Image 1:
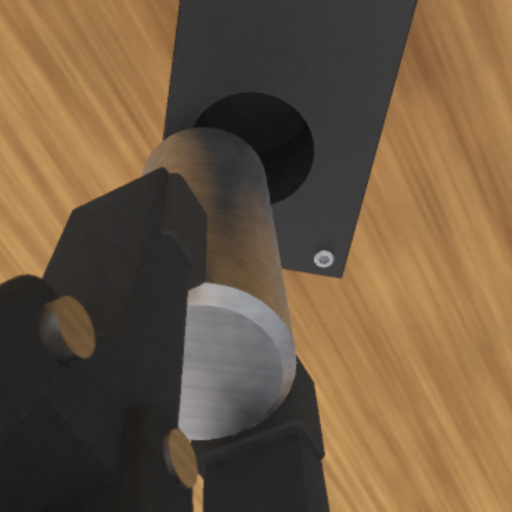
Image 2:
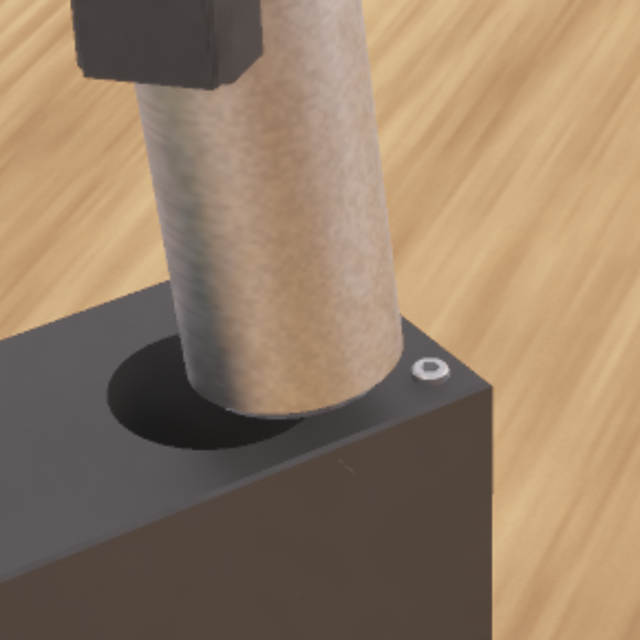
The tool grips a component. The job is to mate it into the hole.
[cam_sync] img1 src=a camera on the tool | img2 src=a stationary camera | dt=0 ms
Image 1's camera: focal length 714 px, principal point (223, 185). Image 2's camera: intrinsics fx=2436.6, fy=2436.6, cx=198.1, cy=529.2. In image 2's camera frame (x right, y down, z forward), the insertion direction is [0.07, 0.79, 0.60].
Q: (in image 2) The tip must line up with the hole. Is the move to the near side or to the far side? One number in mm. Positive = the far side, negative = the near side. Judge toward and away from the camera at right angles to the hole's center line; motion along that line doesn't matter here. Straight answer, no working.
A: 4.5
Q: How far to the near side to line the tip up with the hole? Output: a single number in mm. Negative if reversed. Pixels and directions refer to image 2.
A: -4.5
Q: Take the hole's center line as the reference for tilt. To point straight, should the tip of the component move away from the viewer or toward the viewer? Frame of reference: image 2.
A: away
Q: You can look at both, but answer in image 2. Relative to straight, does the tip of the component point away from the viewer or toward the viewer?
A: toward
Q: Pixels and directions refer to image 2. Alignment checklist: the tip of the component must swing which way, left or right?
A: left
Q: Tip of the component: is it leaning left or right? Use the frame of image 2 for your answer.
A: Right.
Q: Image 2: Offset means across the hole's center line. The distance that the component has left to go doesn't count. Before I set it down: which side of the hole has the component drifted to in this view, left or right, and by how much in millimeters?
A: Right, 10.0 millimeters
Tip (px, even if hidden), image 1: (203, 182)
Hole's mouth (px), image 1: (251, 152)
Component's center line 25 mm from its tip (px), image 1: (202, 239)
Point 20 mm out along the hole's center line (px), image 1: (247, 195)
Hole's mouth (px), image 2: (215, 386)
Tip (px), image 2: (296, 368)
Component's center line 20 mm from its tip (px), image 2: (274, 221)
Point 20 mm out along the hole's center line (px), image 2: (203, 246)
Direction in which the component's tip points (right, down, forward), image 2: [0.15, 0.81, 0.57]
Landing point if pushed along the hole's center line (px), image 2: (298, 401)
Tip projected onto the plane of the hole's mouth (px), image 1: (206, 172)
